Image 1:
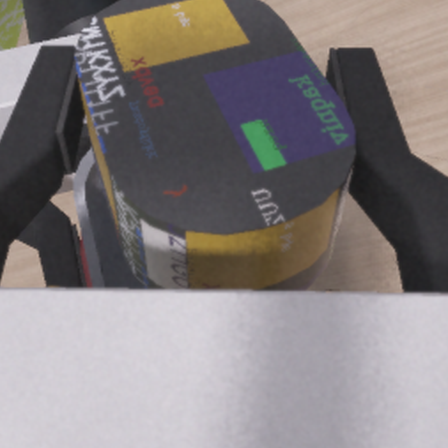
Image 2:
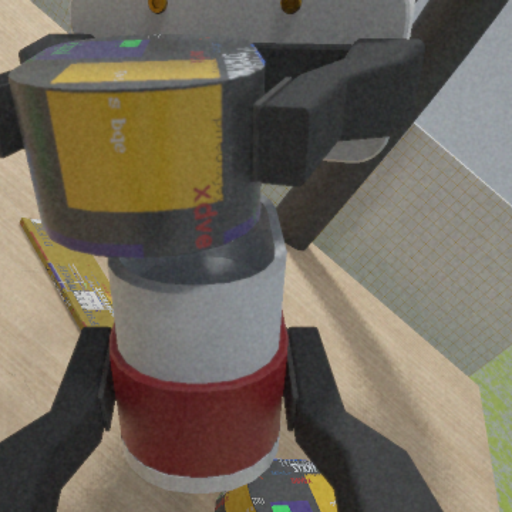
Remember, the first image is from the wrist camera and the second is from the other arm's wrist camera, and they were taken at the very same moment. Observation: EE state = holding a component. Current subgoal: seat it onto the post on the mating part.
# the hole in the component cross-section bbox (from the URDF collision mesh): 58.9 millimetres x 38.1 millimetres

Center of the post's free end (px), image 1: (171, 219)
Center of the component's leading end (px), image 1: (207, 174)
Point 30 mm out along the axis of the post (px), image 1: (159, 122)
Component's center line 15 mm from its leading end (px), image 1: (206, 125)
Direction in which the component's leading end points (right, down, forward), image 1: [0.00, 0.74, 0.67]
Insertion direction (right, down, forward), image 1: [0.03, 0.73, 0.68]
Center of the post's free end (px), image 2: (198, 228)
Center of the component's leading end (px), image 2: (156, 190)
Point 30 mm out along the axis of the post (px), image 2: (195, 82)
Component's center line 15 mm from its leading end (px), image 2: (149, 115)
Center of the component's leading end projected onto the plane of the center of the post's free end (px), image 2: (159, 231)
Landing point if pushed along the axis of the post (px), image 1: (208, 201)
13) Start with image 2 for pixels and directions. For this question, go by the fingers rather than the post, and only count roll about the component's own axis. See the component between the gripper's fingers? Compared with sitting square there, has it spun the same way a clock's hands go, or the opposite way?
It has spun the opposite way to a clock's hands, by 21°.
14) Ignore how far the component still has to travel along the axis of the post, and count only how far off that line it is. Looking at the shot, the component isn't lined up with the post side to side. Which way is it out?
Left
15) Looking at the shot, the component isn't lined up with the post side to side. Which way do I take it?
Right
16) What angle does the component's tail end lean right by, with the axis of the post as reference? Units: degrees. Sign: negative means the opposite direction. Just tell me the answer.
-1
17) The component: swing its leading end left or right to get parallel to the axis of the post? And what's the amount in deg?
1° left
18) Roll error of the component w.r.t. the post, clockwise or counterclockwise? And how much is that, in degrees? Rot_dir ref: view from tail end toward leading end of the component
2° counterclockwise
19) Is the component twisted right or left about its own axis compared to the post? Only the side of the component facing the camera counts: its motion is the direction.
Right
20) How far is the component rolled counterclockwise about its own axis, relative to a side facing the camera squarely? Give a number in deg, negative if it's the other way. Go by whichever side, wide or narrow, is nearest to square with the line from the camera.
-5
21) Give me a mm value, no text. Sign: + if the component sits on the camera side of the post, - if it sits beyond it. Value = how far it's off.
1
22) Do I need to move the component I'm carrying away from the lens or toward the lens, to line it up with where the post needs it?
I need to move it away from the lens.
